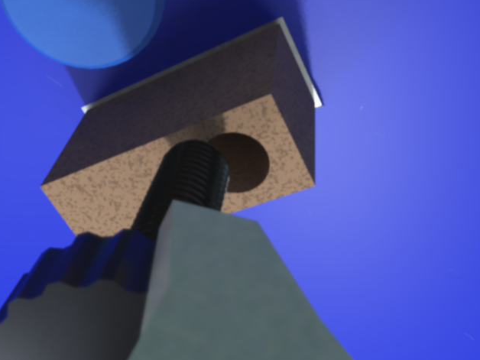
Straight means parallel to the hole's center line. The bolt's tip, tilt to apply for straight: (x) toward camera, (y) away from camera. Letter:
x

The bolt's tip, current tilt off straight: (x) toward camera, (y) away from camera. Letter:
y

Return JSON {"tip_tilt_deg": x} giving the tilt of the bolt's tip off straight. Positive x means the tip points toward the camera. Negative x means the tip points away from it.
{"tip_tilt_deg": -7.0}

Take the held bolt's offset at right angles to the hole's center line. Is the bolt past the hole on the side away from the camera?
No

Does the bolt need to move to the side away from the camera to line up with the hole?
Yes

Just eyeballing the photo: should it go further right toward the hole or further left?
It should go further right.

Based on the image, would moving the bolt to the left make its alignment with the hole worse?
Yes
